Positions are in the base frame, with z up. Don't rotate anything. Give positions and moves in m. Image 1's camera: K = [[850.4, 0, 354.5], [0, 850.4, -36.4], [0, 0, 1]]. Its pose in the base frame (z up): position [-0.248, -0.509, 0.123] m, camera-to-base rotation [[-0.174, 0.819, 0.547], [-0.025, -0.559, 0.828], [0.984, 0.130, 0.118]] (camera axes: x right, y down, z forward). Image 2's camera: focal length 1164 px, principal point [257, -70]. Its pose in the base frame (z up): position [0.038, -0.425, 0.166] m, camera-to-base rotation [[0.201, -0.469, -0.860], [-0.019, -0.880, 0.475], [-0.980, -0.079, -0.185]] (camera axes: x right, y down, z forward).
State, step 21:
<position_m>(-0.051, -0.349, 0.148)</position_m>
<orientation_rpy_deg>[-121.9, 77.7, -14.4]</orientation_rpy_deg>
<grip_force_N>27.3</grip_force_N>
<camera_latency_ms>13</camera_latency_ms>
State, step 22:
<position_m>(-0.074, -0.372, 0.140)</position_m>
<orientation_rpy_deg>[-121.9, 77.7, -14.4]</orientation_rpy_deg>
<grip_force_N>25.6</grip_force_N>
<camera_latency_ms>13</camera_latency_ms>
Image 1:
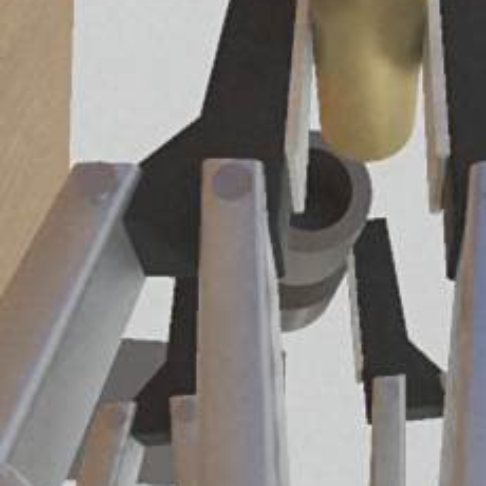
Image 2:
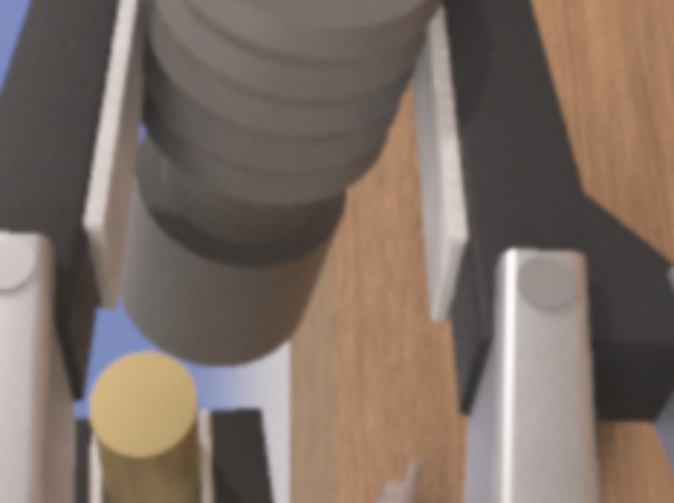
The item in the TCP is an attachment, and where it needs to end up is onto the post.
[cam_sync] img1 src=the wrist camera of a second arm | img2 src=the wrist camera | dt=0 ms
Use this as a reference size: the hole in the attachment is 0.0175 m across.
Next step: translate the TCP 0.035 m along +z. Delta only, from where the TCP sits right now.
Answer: (0.000, 0.000, 0.035)
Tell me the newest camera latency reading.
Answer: 13 ms
